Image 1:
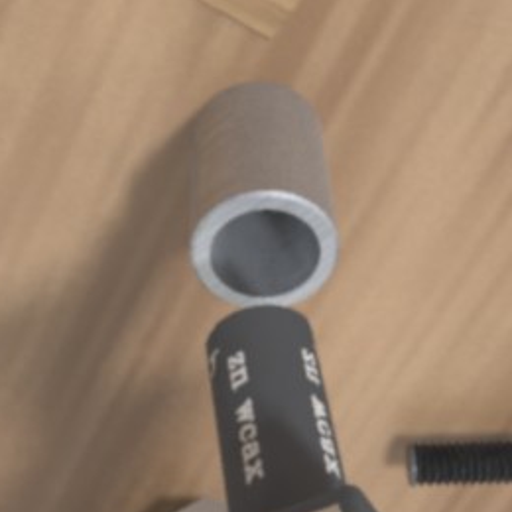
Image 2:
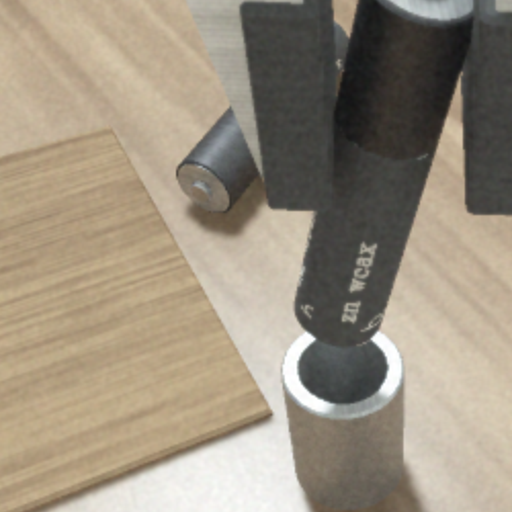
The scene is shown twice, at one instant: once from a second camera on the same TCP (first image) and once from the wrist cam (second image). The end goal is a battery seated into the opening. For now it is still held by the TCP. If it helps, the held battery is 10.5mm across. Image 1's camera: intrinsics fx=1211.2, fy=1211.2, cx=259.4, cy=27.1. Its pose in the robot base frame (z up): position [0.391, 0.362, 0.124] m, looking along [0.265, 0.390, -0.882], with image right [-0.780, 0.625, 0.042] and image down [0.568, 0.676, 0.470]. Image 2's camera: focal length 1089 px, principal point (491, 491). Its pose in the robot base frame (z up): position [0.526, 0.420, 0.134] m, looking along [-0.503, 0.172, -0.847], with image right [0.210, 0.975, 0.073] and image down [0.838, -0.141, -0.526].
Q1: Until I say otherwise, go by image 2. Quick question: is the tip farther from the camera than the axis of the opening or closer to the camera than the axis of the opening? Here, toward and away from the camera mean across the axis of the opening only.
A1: closer
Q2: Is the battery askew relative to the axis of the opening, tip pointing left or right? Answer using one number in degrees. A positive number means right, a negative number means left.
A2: -12.3
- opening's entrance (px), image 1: (265, 254)
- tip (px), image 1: (258, 336)
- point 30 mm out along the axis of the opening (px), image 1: (281, 482)
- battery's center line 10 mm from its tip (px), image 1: (274, 426)
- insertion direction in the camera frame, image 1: [-0.04, -0.47, 0.88]
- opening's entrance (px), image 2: (342, 367)
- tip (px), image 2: (337, 314)
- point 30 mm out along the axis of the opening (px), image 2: (330, 189)
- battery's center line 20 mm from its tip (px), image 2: (370, 189)
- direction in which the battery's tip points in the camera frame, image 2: [-0.28, 0.52, 0.81]
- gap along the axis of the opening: 11.8 mm
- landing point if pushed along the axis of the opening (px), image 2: (341, 375)
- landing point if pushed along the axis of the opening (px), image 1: (253, 259)
